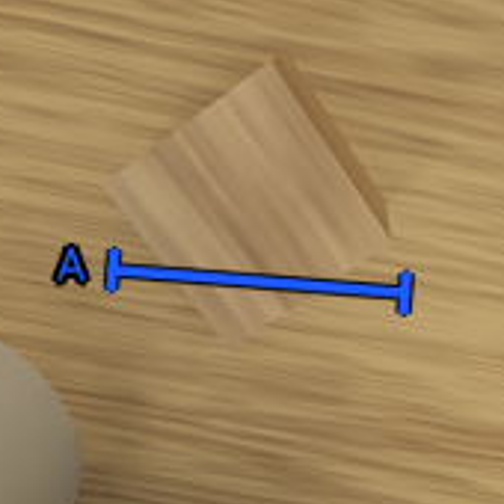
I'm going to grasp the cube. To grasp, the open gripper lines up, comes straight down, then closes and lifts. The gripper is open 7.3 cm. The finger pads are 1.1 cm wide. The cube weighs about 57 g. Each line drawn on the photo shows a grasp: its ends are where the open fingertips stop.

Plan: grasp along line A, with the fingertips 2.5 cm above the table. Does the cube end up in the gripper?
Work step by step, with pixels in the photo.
Open fingertips: [112, 269] and [405, 293]
Way in: clear.
The fingers overlap it by 2.1 cm from their tips.
They meet a corner or a slope.
That's too steep for friction to hold.
Answer: No
